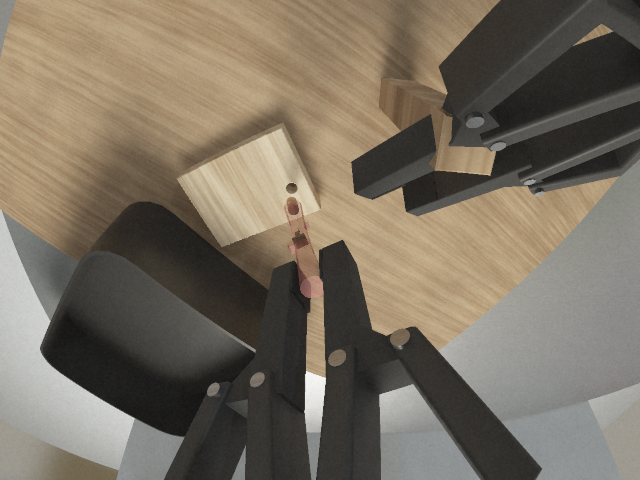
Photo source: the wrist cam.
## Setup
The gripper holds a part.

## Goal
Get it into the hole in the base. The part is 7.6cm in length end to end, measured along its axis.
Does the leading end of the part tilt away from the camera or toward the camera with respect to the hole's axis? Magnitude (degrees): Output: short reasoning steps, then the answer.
Leading end at (291, 201)
50 mm back along its center line: (303, 248)
If it were straight, that would be at (283, 258)
The difference has a component of 11.1 px toward the camera
At about 2.03 px/mm, that's 11.1 / 2.03 = 5.5 mm
Its back end leans asin(5.5 / 50) = 6° that way, so its leading end points away from the camera
Answer: away, 6 degrees
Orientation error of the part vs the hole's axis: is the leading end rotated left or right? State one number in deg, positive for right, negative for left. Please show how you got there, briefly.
Leading end at (291, 201)
50 mm back along its center line: (303, 248)
If it were straight, that would be at (283, 258)
The difference has a component of 18.4 px right
At about 2.51 px/mm, that's 18.4 / 2.51 = 7.3 mm
Its back end leans asin(7.3 / 50) = 8° that way, so its leading end points left
Answer: -8
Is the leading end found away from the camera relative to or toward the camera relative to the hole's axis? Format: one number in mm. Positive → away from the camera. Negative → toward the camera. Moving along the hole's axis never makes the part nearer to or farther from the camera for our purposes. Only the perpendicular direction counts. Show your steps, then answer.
Leading end at (291, 201), hole at (291, 188)
Gap along the axis ≈ 8.7 mm
Pushed straight in, it lands at (292, 194)
Its miss has a component of 5.8 px away from the camera
Scale that way ≈ 1.63 px/mm
Offset = 5.8 / 1.63 = 3.6 mm
Answer: 3.6
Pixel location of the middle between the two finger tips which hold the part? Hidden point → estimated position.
(314, 267)
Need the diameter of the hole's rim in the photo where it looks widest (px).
11 px
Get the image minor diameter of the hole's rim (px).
10 px
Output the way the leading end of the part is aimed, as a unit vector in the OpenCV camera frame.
[-0.17, -0.48, 0.86]
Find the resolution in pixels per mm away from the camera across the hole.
1.6
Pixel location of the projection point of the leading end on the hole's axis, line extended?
(290, 195)
